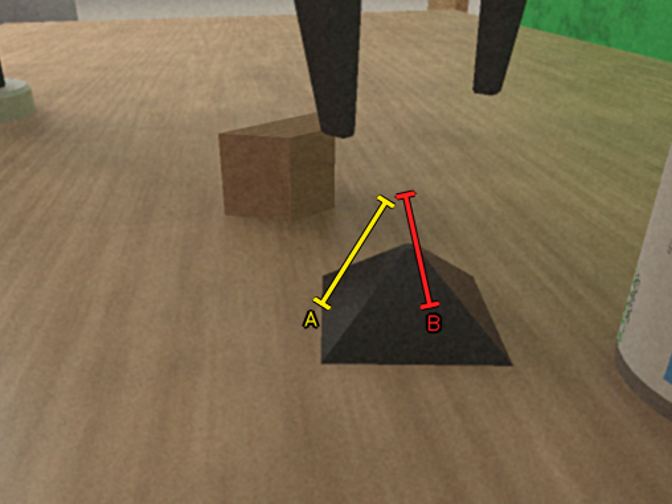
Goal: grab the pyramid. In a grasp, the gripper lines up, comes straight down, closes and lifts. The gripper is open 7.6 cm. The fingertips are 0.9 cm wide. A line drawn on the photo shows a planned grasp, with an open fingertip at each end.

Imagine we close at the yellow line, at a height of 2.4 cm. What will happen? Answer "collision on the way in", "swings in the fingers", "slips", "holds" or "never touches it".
never touches it
